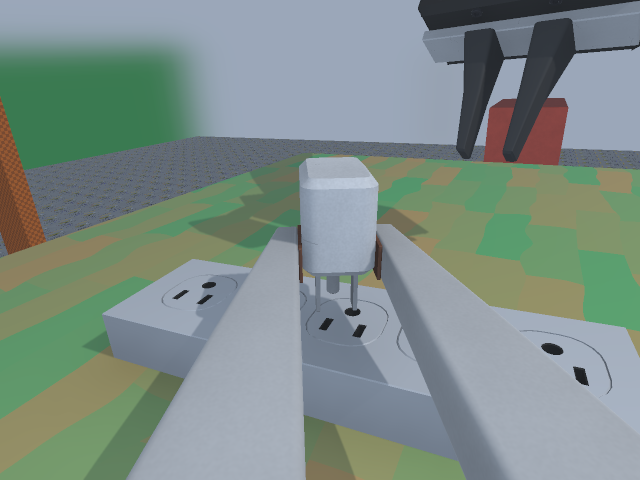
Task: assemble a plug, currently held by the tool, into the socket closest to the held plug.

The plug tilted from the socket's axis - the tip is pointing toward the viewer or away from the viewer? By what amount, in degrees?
Away, 1°

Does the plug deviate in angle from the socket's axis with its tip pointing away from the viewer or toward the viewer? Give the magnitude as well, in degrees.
Away, 1°

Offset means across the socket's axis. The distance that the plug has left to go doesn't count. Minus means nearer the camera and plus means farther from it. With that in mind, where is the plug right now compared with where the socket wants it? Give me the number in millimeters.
+1.7 mm

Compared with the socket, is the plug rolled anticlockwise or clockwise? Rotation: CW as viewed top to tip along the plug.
Anticlockwise

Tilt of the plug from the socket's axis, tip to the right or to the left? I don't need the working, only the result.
Left
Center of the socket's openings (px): (347,319)
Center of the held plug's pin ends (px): (334,299)
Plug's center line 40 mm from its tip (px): (335,194)
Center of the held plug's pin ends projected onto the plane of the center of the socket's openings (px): (335,317)
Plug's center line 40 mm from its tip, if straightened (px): (331,193)
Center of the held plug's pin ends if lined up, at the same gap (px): (347,301)
